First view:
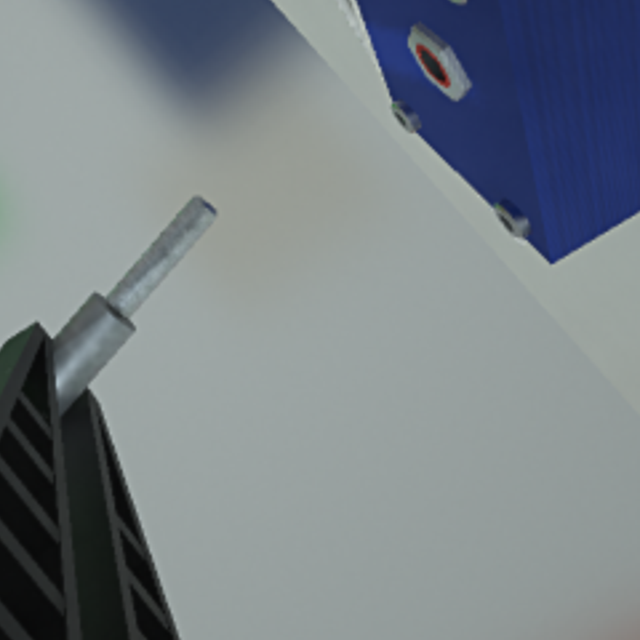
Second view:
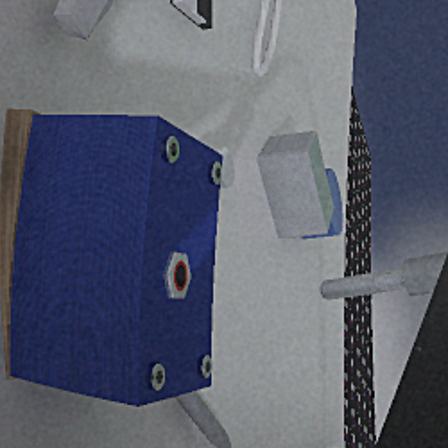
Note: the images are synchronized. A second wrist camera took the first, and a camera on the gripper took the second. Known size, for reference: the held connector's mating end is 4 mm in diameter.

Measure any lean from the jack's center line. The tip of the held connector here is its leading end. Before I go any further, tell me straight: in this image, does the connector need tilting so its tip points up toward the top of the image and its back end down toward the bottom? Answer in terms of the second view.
Yes
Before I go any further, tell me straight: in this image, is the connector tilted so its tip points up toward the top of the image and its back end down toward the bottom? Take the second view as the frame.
No
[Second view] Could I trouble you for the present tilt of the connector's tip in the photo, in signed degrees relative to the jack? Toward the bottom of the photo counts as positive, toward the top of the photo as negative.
+10.0°
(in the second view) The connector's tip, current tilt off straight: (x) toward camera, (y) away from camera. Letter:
y
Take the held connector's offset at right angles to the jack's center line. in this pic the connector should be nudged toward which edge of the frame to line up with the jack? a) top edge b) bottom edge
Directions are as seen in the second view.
a
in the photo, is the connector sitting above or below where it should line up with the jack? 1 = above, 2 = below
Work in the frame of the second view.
2
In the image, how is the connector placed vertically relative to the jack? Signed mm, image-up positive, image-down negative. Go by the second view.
-1 mm
